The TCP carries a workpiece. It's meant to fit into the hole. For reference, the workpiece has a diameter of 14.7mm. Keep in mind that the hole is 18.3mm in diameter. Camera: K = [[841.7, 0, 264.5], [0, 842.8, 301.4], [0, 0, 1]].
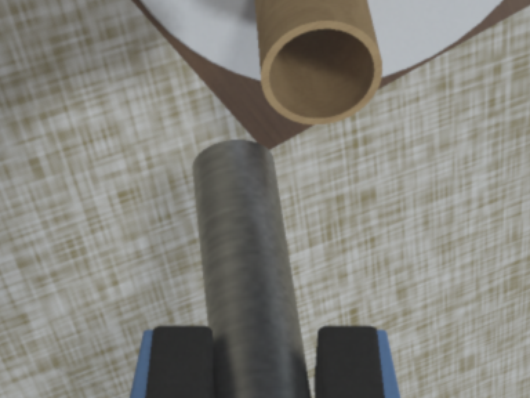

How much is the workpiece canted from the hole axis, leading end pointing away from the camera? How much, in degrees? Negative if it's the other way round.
-12

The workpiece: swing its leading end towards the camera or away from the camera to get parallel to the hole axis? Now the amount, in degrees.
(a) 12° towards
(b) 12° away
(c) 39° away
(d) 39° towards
b

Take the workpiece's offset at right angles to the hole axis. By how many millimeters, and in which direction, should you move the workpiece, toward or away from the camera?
11 mm toward the camera

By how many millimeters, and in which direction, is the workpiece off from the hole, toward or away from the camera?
11 mm away from the camera

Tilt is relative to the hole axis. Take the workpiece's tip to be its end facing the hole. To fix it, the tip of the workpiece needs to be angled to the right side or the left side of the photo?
It needs to be angled to the right side.

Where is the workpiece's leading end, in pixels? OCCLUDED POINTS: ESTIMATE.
(233, 166)

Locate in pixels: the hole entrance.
(321, 75)

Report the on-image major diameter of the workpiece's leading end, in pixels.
82 px

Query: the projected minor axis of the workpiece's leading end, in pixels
50 px

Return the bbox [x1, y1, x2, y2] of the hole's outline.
[269, 28, 374, 118]

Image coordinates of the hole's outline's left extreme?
(269, 81)

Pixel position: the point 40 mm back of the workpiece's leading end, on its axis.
(259, 371)

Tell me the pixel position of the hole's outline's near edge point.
(319, 28)

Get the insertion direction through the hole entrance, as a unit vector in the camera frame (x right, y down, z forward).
[-0.05, -0.76, 0.64]

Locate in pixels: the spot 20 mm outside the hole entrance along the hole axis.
(333, 150)

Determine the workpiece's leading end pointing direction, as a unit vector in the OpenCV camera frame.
[-0.12, -0.87, 0.47]

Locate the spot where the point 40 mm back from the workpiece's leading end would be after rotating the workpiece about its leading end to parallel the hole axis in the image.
(240, 345)

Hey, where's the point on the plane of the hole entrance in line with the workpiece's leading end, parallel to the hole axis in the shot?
(232, 137)

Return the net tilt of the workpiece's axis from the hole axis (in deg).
13°
